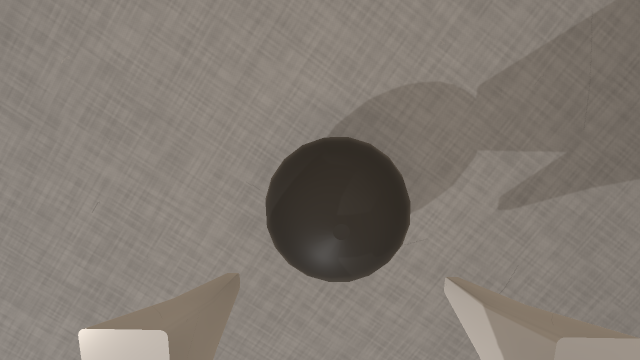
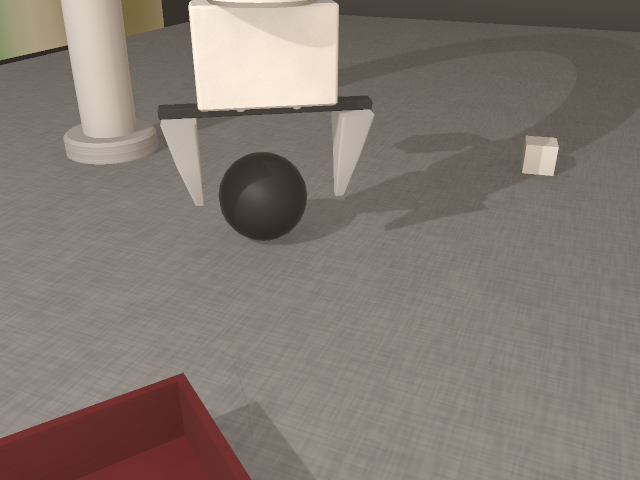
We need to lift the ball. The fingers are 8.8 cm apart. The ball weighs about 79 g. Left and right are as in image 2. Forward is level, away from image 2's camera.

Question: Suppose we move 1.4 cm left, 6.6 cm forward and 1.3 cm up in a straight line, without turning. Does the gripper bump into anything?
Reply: No
